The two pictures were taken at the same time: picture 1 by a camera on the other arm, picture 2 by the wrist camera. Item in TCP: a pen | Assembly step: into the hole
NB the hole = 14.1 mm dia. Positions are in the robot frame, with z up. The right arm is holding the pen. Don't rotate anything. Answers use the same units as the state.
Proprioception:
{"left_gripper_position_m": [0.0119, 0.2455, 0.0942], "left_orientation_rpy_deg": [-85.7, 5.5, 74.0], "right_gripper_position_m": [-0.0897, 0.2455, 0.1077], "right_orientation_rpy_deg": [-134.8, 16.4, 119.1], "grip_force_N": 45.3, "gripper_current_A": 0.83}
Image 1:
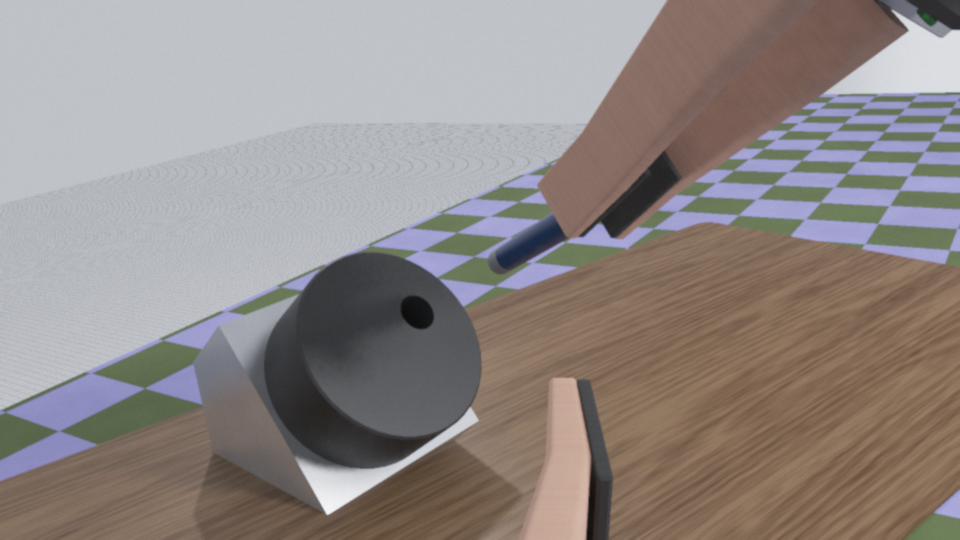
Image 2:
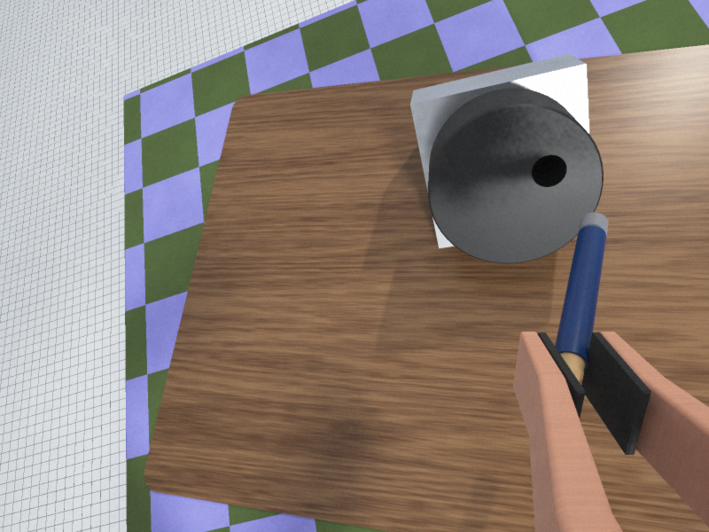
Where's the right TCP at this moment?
[-0.0897, 0.2455, 0.1077]
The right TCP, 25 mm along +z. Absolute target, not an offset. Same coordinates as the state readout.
[-0.0897, 0.2455, 0.1327]
